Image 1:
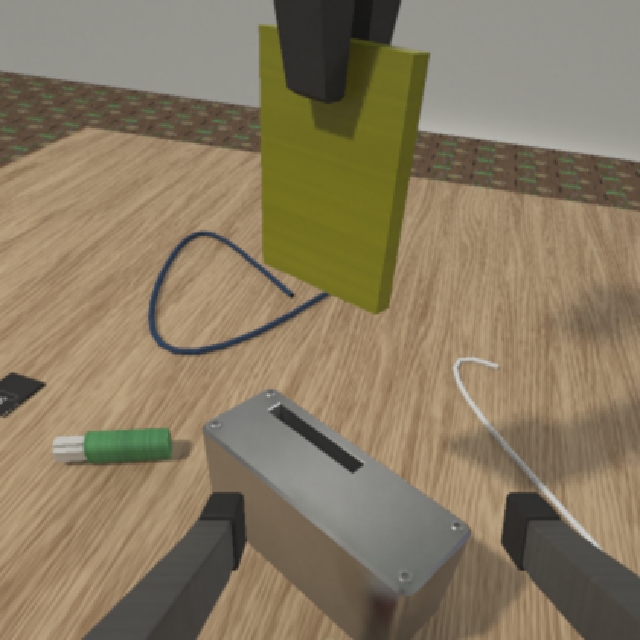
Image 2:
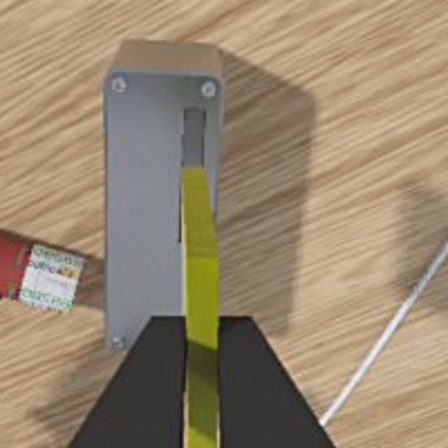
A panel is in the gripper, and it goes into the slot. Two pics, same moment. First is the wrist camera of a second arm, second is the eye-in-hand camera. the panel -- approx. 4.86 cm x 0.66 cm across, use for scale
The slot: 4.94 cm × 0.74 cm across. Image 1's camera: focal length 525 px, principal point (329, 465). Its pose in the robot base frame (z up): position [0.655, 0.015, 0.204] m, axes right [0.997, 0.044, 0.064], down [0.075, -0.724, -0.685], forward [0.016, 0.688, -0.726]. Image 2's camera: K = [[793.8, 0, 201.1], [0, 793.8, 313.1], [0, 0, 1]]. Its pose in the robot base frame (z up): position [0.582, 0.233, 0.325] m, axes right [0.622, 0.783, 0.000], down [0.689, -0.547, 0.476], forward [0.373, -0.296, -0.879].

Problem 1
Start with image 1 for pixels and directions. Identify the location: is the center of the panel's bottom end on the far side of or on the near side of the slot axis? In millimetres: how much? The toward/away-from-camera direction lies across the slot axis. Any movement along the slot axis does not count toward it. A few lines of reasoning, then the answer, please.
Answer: Image 1: leading end at (322, 284), slot at (314, 436)
Image 2: leading end at (193, 251), slot at (191, 179)
Let g be the gap along the axis, d the offset away from image 1's camera, and s the offset to the right in image 1
s ≈ -0.3 mm
In image 1 it looks 49.0 mm out along the axis: 0.73 g + 0.69 d = 49.0
In image 2 it looks 19.8 mm out along the axis: 0.32 g - 0.63 d + 0.7 s = 19.8
Solving: g = 65.6 mm, d = 1.6 mm
Final answer: 1.6 mm to the far side
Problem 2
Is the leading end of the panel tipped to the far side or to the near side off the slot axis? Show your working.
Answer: If it were straight, the panel would be seen about 62° from end-on
It's seen about 65° from end-on
Its back end leans 65 - 62 = 3° to the far side, so its leading end points to the near side
Final answer: Near side
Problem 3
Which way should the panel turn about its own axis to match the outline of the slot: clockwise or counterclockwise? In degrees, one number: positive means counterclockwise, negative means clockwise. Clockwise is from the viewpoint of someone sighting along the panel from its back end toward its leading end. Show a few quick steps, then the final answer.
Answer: Across its leading end, its midline runs from (269, 260) to (382, 312)
Matched to the slot, that would run from (272, 259) to (379, 313)
So it's rolled about 3° counterclockwise
Final answer: -3
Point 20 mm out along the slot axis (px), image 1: (316, 398)
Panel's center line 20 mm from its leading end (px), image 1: (326, 220)
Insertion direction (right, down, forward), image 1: [-0.06, 0.69, 0.73]
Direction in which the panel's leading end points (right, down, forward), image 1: [-0.07, 0.72, 0.69]
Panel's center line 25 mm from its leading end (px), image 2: (196, 289)
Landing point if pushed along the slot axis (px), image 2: (195, 175)
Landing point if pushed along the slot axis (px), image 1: (313, 432)
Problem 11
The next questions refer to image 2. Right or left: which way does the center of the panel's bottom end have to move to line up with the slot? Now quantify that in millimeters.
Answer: 1.3 mm left
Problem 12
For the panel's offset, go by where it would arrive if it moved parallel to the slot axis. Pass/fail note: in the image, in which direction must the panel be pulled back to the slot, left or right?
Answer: Left
